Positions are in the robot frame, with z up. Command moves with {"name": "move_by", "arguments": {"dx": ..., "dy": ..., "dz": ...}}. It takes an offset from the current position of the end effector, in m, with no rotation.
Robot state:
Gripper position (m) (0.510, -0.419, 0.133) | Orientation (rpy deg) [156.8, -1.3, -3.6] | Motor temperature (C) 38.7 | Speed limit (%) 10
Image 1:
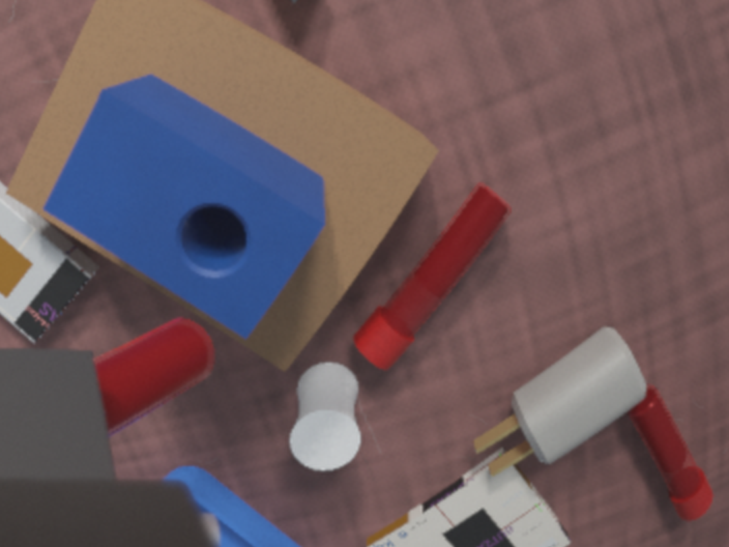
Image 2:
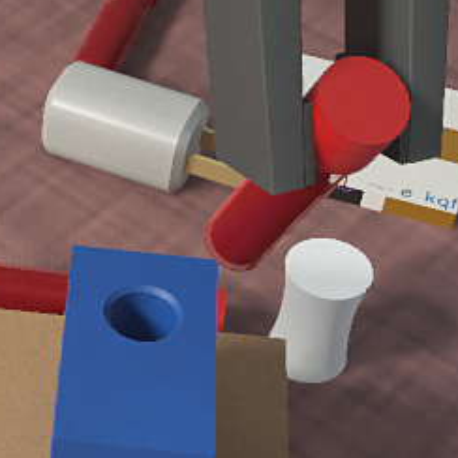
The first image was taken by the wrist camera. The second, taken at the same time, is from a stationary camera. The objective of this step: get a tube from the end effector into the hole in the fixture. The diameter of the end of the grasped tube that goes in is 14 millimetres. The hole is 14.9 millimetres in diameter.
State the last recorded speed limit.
10%
